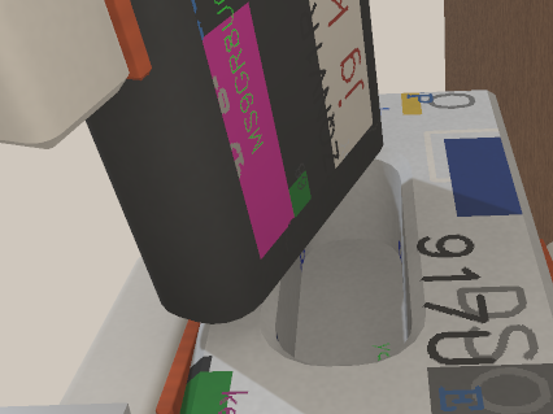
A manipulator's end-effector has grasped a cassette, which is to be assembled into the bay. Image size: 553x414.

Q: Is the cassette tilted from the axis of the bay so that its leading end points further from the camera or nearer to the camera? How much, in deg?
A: further, 2°
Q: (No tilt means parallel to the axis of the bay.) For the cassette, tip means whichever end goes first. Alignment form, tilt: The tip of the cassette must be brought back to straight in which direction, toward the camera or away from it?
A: The tip must be brought back 2° toward the camera.
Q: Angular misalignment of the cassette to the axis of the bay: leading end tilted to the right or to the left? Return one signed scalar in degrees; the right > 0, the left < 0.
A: 4
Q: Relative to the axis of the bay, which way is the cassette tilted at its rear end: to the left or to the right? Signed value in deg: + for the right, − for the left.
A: -4
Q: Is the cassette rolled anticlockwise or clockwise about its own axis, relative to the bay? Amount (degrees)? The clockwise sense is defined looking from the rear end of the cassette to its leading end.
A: clockwise, 26°
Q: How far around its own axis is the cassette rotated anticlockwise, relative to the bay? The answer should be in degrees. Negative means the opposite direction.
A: -26
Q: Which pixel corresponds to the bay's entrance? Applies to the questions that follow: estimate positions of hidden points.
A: [344, 234]
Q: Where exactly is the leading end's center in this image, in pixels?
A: [282, 210]
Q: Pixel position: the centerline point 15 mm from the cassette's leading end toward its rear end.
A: [256, 95]
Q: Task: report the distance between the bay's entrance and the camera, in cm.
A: 9.1 cm
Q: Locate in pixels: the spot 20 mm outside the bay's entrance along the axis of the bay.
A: [333, 78]
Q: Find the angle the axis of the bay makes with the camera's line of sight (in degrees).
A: 54°
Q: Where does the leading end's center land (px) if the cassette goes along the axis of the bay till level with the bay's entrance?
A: [286, 238]
